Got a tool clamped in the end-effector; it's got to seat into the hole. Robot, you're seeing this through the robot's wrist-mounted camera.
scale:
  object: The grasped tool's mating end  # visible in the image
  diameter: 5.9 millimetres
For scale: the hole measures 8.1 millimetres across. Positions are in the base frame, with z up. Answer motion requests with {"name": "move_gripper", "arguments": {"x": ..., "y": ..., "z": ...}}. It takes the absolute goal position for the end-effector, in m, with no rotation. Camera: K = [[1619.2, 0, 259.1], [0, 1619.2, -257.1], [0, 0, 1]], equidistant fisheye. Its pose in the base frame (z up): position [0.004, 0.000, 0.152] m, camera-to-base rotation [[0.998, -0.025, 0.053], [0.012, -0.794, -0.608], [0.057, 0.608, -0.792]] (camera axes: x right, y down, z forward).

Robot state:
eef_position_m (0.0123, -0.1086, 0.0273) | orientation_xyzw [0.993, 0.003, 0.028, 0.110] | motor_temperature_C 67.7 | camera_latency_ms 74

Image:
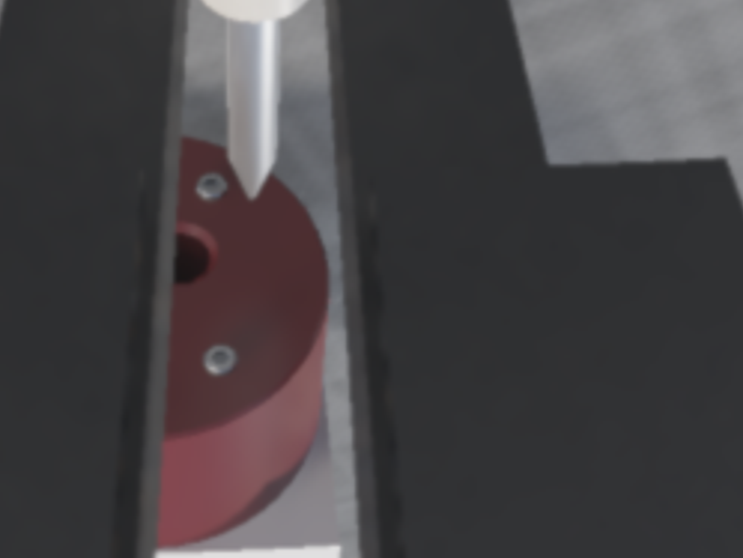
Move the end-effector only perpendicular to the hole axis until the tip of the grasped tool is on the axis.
{"name": "move_gripper", "arguments": {"x": 0.0030, "y": -0.1086, "z": 0.0270}}

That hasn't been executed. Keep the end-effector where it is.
{"name": "move_gripper", "arguments": {"x": 0.0123, "y": -0.1086, "z": 0.0273}}
